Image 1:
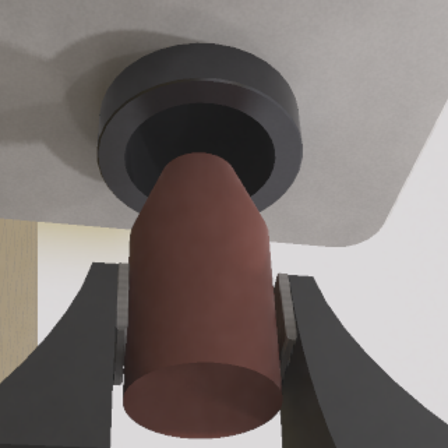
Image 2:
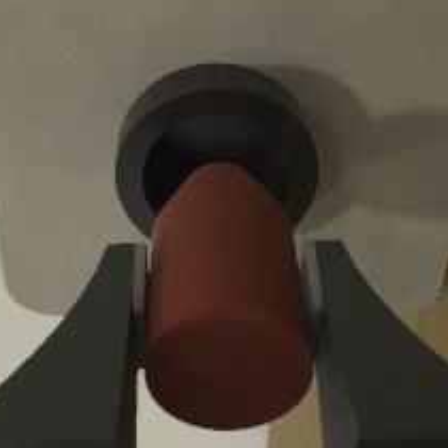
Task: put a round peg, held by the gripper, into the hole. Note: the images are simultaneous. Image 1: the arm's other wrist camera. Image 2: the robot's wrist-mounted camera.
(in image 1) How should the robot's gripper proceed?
It's lined up and straight, so push it straight in.
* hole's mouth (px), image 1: [199, 161]
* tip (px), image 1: [198, 179]
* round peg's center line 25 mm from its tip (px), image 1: [200, 270]
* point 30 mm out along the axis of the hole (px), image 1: [202, 267]
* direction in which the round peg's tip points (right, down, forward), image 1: [-0.01, -0.82, 0.58]
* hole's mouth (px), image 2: [217, 180]
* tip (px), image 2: [219, 194]
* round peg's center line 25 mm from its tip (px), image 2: [223, 264]
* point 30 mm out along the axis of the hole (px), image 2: [221, 261]
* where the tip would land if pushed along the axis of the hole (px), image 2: [219, 180]
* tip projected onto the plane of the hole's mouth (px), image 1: [197, 161]
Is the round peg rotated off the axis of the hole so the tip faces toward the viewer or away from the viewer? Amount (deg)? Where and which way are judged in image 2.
0°
